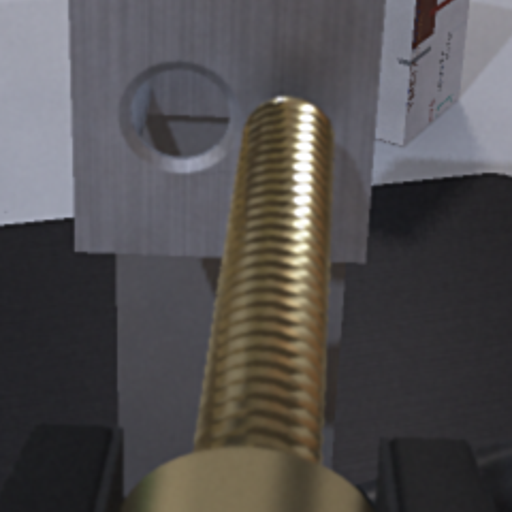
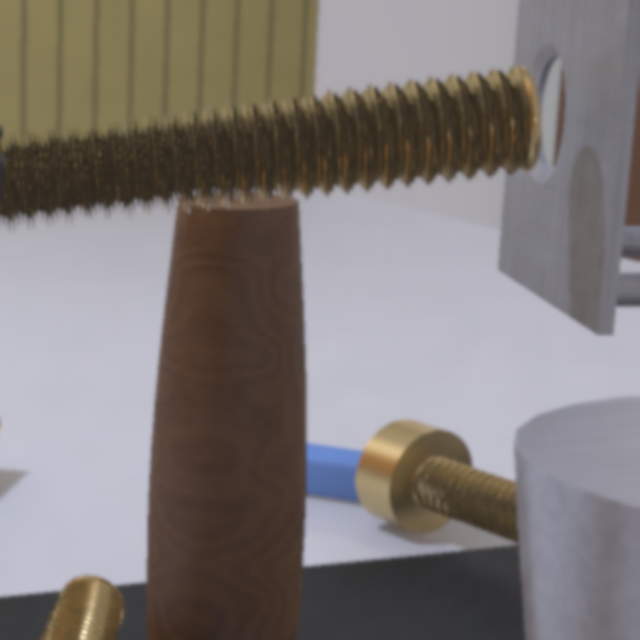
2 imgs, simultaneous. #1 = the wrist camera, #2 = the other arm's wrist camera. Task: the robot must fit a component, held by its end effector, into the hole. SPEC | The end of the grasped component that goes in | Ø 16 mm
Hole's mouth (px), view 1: (179, 118)
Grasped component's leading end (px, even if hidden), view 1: (288, 134)
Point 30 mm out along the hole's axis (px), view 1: (163, 199)
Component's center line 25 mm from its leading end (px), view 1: (280, 221)
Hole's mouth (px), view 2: (543, 113)
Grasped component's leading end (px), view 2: (529, 118)
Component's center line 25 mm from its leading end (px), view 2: (352, 140)
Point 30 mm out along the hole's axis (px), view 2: (346, 116)
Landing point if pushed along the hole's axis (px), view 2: (582, 117)
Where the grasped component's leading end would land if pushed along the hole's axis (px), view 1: (288, 116)

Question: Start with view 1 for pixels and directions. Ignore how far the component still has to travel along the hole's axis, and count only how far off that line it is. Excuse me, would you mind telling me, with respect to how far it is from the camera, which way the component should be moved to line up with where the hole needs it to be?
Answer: Farther from the camera

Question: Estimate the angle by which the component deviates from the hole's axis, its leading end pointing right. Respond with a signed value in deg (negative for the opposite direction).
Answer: 2

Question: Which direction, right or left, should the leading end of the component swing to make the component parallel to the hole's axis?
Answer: Left

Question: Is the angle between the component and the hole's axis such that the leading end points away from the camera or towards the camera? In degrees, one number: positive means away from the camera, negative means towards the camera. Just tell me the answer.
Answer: -7

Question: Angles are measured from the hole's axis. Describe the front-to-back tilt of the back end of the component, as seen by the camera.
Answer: Leaning away from the camera

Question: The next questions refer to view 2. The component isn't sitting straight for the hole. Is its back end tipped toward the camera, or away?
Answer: Away

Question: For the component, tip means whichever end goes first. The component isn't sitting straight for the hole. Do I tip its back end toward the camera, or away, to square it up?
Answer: Toward

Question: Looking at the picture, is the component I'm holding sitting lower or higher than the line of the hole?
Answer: lower
